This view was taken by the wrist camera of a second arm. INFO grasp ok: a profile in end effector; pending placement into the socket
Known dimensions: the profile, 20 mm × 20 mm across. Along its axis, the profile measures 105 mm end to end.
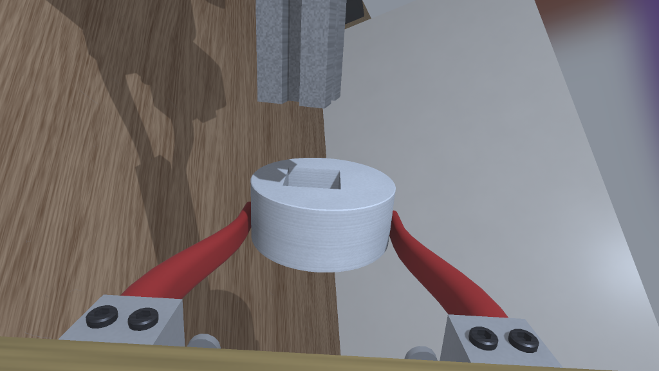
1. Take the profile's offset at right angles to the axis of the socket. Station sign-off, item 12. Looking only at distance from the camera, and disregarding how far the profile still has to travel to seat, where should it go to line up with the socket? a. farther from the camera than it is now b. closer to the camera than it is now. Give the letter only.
a
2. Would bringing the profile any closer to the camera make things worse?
Yes
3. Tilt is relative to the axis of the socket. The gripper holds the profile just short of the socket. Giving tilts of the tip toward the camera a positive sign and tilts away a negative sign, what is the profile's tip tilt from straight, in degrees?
-2°
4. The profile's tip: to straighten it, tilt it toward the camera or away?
Toward, by 2°.
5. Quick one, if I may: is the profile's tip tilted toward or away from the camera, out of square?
Away
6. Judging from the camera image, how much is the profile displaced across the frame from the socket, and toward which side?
5.2 mm toward the left
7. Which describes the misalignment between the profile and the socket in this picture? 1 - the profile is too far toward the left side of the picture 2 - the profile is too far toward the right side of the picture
1
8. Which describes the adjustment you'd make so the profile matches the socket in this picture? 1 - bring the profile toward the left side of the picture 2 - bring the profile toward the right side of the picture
2
